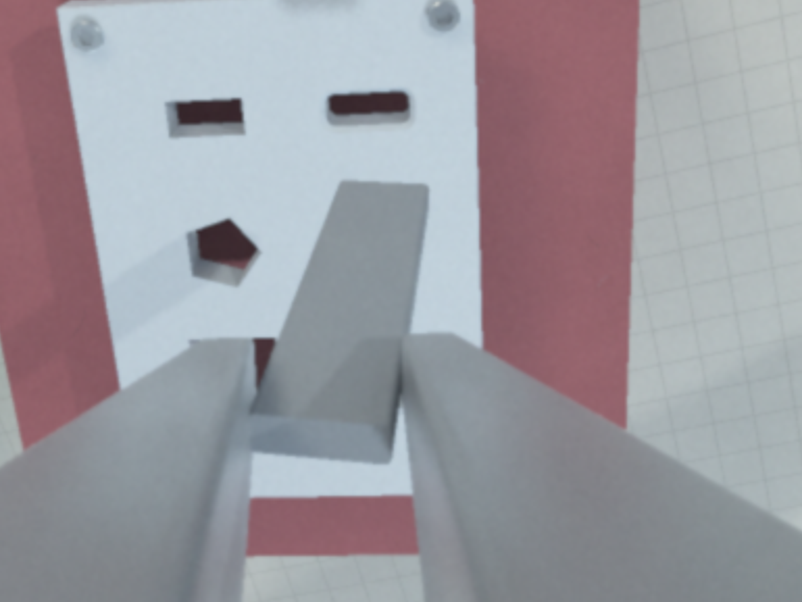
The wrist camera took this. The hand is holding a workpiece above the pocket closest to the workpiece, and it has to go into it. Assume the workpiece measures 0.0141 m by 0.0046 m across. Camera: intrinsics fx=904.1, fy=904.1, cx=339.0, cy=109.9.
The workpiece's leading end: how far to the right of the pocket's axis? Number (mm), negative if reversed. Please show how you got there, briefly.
Tip at (384, 195), pocket at (367, 110)
Gap along the axis ≈ 33.2 mm
Pushed straight in, it lands at (386, 126)
Its miss has a component of 19.2 px right
Scale that way ≈ 5.27 px/mm
Offset = 19.2 / 5.27 = 3.6 mm
Answer: 3.6

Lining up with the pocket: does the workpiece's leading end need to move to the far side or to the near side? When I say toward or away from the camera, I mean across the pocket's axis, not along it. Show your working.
Tip at (384, 195), pocket at (367, 110)
Gap along the axis ≈ 33.2 mm
Pushed straight in, it lands at (386, 126)
Its miss has a component of 14.8 px to the far side
Scale that way ≈ 4.99 px/mm
Offset = 14.8 / 4.99 = 3.0 mm
Answer: Near side

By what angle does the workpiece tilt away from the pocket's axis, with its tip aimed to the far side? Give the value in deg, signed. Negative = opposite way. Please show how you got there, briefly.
If it were straight, the workpiece would be seen about 23° from end-on
It's seen about 25° from end-on
Its back end leans 25 - 23 = 2° to the far side, so its tip points to the near side
Answer: -2

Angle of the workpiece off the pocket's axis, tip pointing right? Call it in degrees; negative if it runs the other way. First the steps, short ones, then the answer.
Tip at (384, 195)
50 mm back along its center line: (331, 389)
If it were straight, that would be at (378, 387)
The difference has a component of 46.5 px left
At about 9.67 px/mm, that's 46.5 / 9.67 = 4.8 mm
Its back end leans asin(4.8 / 50) = 6° that way, so its tip points right
Answer: 6

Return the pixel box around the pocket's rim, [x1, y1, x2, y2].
[325, 92, 410, 128]

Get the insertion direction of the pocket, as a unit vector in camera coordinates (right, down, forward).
[0.06, -0.31, 0.95]

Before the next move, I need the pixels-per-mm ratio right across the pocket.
5.3

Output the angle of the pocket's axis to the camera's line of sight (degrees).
18°

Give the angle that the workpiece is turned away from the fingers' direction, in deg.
10°

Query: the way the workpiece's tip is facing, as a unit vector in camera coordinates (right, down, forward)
[0.15, -0.32, 0.94]
